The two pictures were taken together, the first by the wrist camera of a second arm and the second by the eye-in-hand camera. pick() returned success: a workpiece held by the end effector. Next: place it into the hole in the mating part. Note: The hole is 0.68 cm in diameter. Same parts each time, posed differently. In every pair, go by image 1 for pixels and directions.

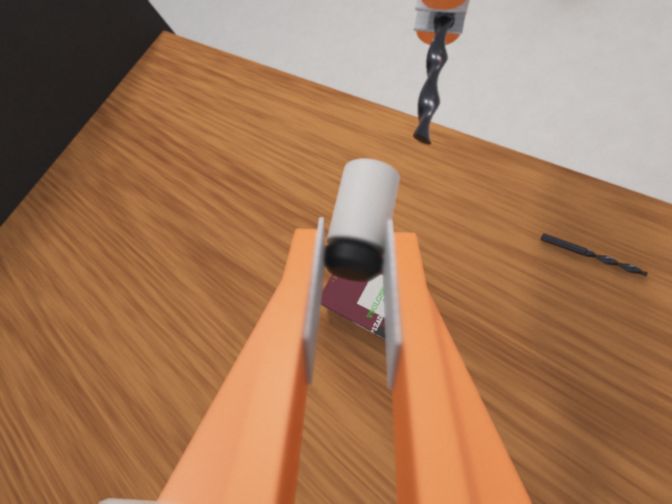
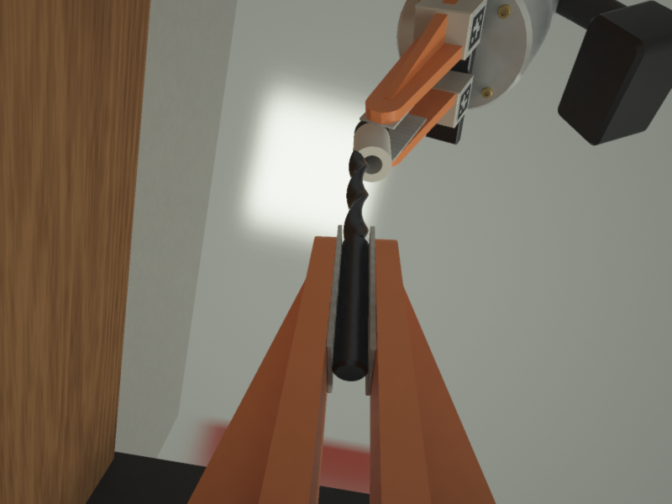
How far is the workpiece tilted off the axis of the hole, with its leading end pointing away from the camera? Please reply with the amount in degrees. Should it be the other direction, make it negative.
0

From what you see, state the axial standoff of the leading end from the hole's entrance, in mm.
13.6

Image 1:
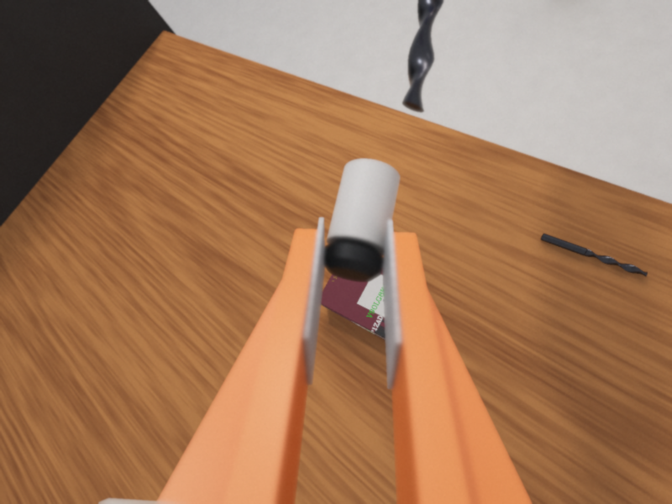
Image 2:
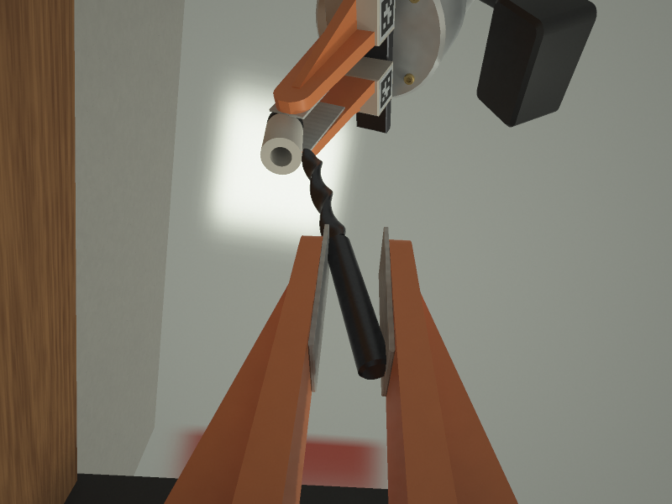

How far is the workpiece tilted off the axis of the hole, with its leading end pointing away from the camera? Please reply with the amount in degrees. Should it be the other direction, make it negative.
+9

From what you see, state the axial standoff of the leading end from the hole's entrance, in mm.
11.8

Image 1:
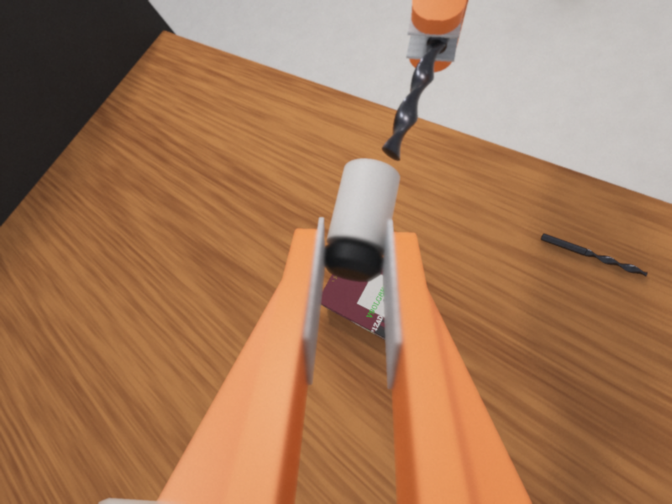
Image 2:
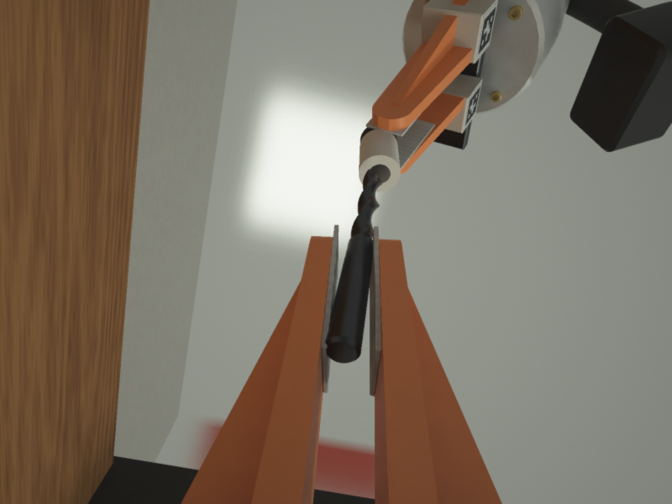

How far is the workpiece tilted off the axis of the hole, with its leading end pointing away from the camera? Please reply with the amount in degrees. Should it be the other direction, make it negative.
-4

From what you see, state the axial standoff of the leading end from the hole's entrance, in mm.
7.1
